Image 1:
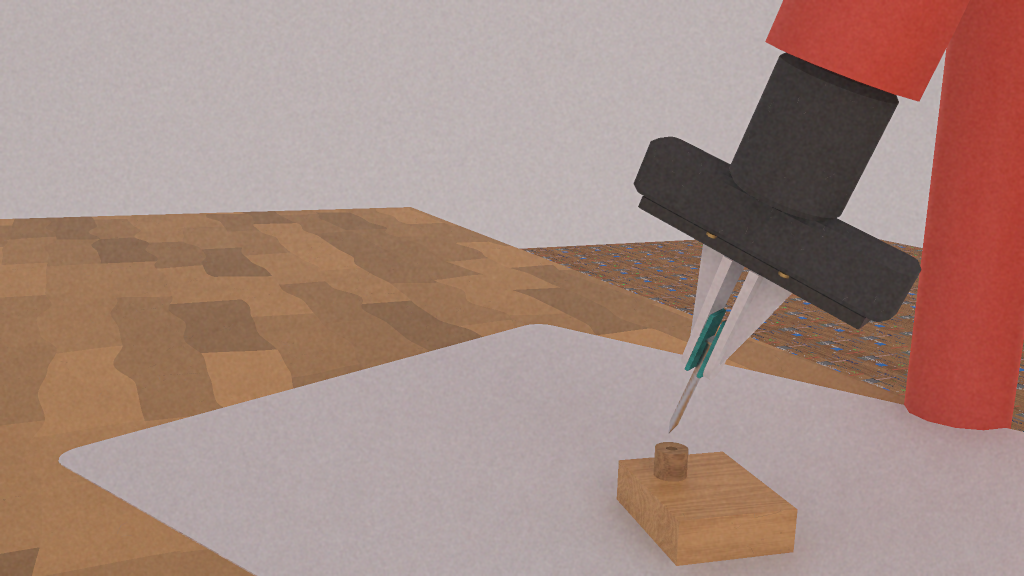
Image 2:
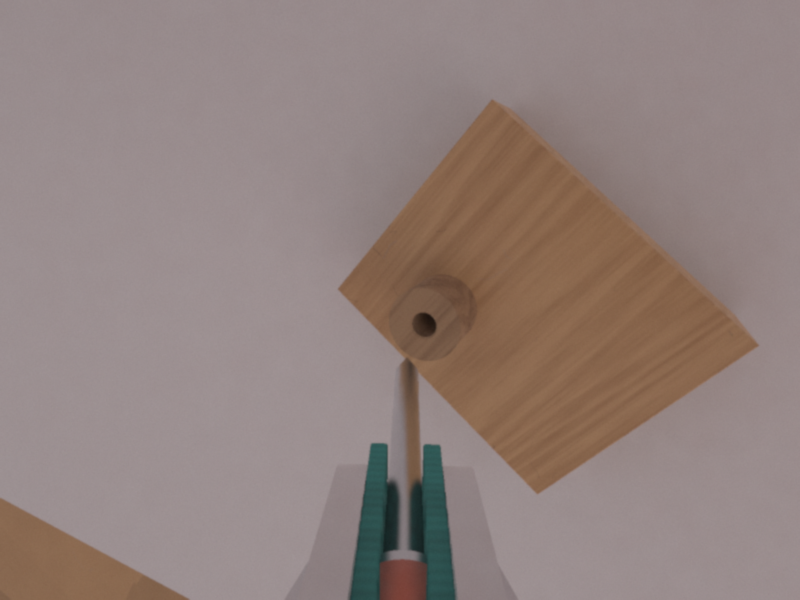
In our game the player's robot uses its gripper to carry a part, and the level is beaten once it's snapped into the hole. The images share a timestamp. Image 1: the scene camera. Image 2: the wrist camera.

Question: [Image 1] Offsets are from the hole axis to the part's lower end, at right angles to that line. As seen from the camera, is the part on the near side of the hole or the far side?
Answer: near
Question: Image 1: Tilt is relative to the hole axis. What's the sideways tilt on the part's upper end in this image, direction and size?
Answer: Right, 18.9°
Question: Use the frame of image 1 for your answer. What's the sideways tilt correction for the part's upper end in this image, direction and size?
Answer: Left, 18.9°
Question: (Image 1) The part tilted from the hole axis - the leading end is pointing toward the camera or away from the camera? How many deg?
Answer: away, 10.6°
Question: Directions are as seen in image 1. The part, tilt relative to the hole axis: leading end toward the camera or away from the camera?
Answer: away
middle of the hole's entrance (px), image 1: [671, 448]
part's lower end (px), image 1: [668, 433]
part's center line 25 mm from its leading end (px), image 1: [690, 388]
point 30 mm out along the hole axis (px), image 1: [675, 385]
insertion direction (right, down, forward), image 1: [-0.03, 0.98, 0.21]
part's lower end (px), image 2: [407, 359]
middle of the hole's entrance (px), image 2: [423, 325]
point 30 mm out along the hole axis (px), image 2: [353, 385]
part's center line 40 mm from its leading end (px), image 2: [404, 510]
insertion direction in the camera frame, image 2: [0.38, -0.24, 0.89]
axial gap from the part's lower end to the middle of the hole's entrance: 8.5 mm
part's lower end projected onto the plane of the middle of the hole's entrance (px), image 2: [422, 344]
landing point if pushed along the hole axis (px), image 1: [667, 450]
